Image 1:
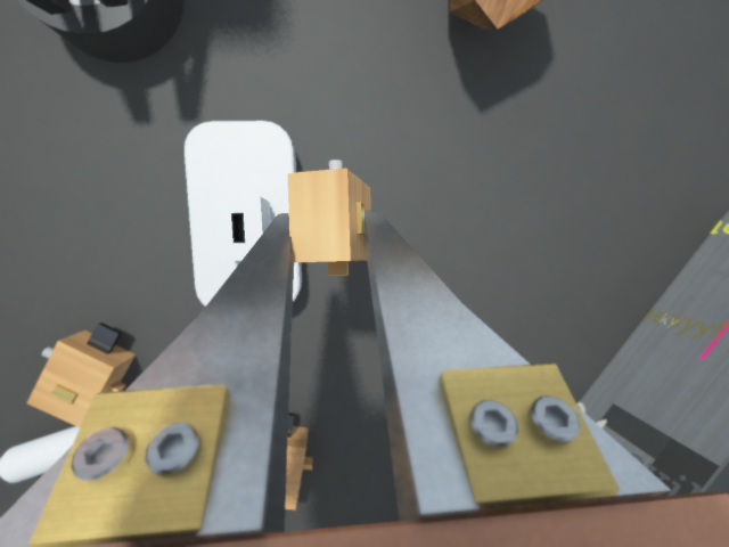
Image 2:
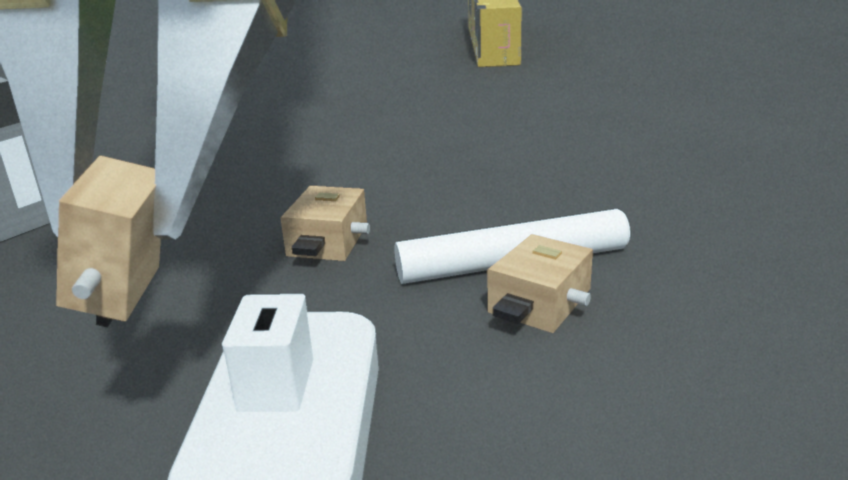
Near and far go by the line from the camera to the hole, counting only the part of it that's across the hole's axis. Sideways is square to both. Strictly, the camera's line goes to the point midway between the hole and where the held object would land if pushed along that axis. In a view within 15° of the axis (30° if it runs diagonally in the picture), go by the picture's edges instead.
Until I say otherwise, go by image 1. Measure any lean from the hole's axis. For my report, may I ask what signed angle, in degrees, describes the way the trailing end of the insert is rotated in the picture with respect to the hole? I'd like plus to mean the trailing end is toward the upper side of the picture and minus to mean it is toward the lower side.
+2.5°
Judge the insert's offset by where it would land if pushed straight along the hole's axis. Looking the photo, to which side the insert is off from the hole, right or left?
Right
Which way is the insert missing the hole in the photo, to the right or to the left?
It's missing it to the right.
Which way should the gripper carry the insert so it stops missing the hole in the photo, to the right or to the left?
It should carry it to the left.
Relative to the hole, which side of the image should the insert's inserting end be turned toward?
Left
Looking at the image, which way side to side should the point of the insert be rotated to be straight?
Left
